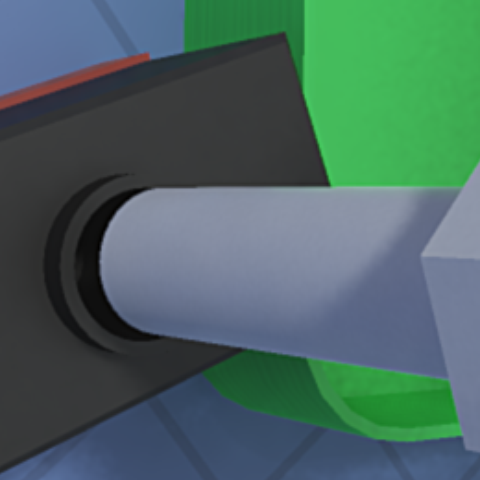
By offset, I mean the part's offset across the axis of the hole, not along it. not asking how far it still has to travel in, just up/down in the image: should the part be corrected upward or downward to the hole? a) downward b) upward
a
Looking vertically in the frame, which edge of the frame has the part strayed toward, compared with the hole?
The top edge
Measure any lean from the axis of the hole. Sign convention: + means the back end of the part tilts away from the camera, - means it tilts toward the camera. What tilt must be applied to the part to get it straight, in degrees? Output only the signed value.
-4
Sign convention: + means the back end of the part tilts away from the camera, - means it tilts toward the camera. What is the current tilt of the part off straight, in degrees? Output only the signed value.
+4
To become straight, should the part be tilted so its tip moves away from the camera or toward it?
It should be tilted so its tip moves away from the camera.
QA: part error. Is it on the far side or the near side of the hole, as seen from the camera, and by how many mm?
Near side, 3 mm
